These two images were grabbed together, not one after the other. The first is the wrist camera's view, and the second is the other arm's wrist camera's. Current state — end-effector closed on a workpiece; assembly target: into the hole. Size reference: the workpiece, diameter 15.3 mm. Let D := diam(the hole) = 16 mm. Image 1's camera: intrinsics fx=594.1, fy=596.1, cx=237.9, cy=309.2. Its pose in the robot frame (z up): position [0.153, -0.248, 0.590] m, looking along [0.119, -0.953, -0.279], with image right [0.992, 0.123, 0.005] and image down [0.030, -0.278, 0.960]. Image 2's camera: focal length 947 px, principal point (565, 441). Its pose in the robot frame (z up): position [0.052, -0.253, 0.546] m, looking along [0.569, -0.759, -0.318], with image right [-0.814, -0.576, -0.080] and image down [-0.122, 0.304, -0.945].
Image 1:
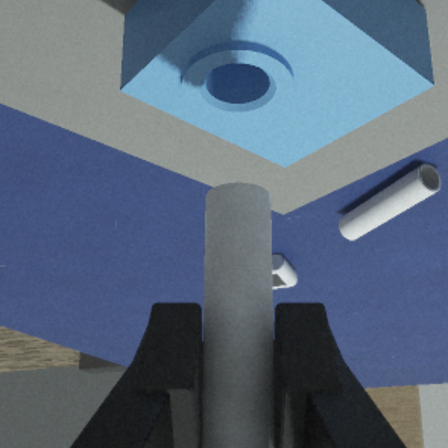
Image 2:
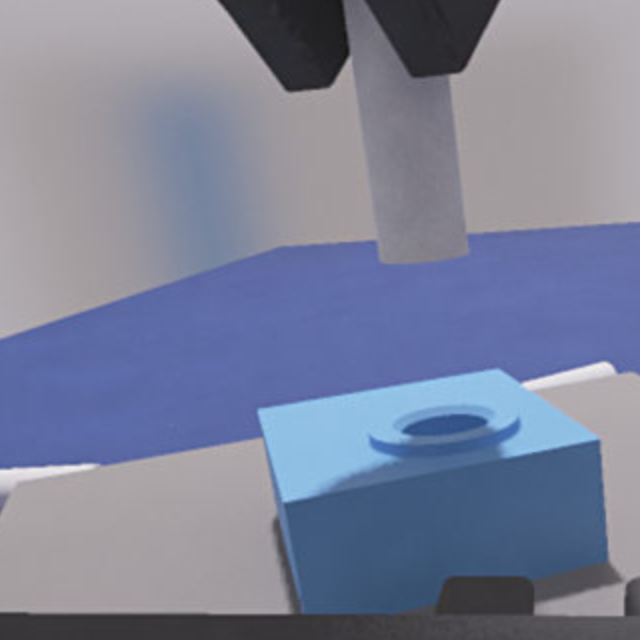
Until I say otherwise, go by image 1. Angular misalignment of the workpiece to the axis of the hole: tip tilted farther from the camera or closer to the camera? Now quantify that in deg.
0°
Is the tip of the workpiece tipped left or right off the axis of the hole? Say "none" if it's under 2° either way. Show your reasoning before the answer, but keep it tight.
Tip at (238, 198)
50 mm back along its center line: (238, 415)
If it were straight, that would be at (239, 415)
The difference has a component of 1.2 px left
At about 4.76 px/mm, that's 1.2 / 4.76 = 0.3 mm
Its back end leans asin(0.3 / 50) = 0° that way
Answer: none
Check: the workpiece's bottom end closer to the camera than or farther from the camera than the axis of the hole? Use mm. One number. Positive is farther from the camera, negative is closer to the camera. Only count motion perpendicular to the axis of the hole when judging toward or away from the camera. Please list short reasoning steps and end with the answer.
Image 1: tip at (238, 198), hole at (237, 89)
Image 2: tip at (424, 256), hole at (444, 419)
Let g be the gap along the axis, d the offset away from image 1's camera, and s the offset to the right in image 1
s ≈ 0.0 mm
In image 1 it looks 23.9 mm out along the axis: 0.8 g + 0.6 d = 23.9
In image 2 it looks 0.2 mm across the axis (right is positive): 0.6 d - 0.8 s = 0.2
Solving: g = 29.6 mm, d = 0.3 mm
Answer: 0.3
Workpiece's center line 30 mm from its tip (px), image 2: (401, 70)
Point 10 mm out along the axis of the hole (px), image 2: (437, 366)
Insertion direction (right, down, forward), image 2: [0.08, 0.94, 0.32]
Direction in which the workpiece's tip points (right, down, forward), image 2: [0.08, 0.94, 0.32]
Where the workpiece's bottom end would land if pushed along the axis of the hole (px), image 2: (445, 419)
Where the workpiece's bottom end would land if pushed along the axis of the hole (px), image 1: (237, 90)
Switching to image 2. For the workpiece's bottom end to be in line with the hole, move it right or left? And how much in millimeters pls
Left, 0.2 mm
